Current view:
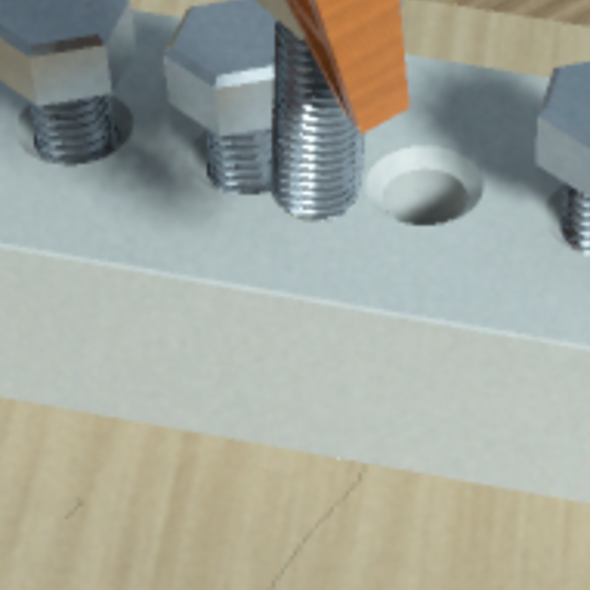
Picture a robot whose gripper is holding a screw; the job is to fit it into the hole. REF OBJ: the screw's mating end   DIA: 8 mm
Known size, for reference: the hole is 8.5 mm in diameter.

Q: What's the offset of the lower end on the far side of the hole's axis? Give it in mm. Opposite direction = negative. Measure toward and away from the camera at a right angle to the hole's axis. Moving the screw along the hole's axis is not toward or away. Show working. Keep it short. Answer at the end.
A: Lower end at (315,187), hole at (424,185)
Gap along the axis ≈ 18.6 mm
Pushed straight in, it lands at (325,336)
Its miss has a component of 148.0 px toward the camera
Scale that way ≈ 7.17 px/mm
Offset = 148.0 / 7.17 = 20.6 mm
So: -20.6
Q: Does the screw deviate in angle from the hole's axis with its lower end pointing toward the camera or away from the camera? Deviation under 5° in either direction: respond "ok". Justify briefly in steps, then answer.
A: Lower end at (315,187)
10 mm back along its center line: (319,116)
If it were straight, that would be at (309,98)
The difference has a component of 15.8 px toward the camera
At about 7.71 px/mm, that's 15.8 / 7.71 = 2.0 mm
Its top leans asin(2.0 / 10) = 12° that way, so its lower end points away from the camera
So: away
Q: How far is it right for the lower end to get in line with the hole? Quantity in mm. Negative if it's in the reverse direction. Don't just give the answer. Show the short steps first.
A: Lower end at (315,187), hole at (424,185)
Gap along the axis ≈ 18.6 mm
Pushed straight in, it lands at (325,336)
Its miss has a component of 105.7 px left
Scale that way ≈ 10.41 px/mm
Offset = 105.7 / 10.41 = 10.2 mm
So: 10.2
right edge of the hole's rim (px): (467,184)
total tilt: 13°
